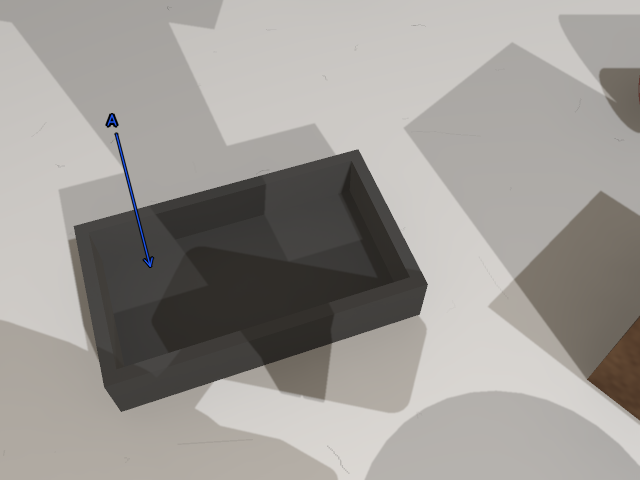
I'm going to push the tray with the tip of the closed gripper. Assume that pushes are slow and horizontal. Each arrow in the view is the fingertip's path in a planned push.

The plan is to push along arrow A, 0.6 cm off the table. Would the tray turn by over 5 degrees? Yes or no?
Yes
